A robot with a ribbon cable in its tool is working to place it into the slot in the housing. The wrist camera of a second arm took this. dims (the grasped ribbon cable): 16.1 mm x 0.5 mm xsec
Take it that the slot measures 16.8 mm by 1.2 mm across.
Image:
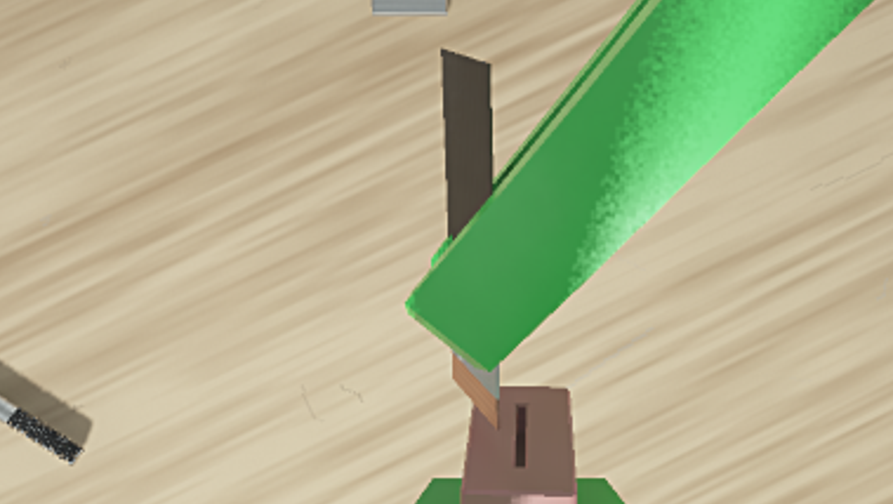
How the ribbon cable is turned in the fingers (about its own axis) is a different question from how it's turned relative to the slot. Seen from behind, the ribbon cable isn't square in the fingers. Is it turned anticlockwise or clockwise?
anticlockwise
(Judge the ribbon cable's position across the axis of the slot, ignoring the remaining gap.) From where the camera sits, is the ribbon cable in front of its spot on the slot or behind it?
behind
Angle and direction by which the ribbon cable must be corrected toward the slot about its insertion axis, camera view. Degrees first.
24° clockwise
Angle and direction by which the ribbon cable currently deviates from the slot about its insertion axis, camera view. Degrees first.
24° counterclockwise
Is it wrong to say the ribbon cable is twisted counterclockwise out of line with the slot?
No
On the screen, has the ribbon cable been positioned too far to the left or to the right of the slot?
It has been positioned too far to the left.
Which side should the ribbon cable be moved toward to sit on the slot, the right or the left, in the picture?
right
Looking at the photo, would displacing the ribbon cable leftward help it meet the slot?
No
